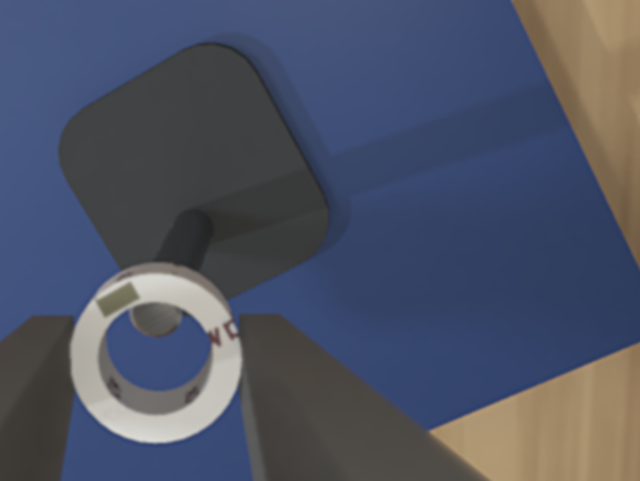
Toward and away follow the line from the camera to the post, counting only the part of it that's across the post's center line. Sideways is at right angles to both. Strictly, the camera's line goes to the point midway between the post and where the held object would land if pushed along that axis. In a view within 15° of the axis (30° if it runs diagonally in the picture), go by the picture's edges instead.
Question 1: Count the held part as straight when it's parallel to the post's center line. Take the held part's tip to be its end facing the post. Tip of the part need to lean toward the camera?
Yes
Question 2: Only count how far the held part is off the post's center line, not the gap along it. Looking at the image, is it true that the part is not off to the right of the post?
No
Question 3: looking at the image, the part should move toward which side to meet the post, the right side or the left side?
the left side
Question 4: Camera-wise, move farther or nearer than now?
Nearer
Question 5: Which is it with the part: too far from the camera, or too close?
Too far from the camera, 2.8 mm.
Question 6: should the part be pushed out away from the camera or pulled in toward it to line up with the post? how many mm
pulled in toward the camera, 2.8 mm
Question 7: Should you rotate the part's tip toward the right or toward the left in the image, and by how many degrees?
Toward the right, 2°
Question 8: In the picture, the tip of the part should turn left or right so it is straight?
right
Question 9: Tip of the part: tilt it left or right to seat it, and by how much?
Right by 2°
